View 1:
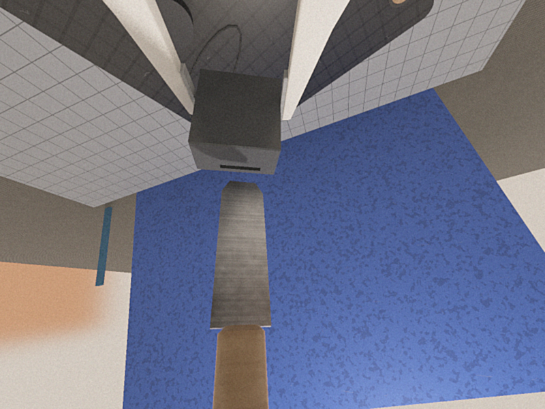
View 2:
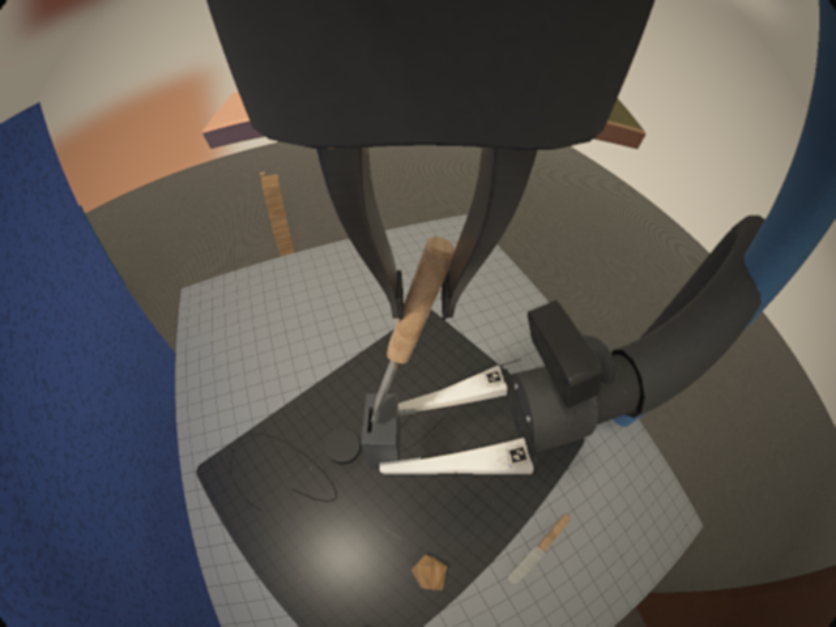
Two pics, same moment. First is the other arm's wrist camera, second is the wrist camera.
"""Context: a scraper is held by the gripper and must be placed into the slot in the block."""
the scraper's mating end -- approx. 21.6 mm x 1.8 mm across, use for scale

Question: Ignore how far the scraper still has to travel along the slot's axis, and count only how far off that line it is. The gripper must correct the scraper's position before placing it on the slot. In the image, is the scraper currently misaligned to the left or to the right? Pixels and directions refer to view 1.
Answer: To the right
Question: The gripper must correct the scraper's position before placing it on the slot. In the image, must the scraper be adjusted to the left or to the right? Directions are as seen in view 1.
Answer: To the left
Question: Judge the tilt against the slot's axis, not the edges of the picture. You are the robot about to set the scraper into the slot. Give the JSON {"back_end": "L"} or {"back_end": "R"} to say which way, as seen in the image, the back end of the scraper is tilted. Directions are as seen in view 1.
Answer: {"back_end": "R"}
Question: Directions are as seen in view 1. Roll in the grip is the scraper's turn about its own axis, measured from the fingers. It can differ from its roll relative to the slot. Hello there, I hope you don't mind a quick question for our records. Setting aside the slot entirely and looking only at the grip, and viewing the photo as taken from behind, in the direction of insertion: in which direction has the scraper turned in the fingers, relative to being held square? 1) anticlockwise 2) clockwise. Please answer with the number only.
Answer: 2
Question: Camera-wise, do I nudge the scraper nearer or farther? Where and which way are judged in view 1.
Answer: farther
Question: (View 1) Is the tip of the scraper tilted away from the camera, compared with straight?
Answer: Yes
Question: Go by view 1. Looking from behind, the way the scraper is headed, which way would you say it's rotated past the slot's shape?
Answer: Clockwise.
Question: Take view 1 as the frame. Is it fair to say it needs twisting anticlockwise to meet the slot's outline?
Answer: Yes
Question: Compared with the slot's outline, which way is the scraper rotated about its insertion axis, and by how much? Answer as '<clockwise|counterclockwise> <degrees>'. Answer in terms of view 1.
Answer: clockwise 5
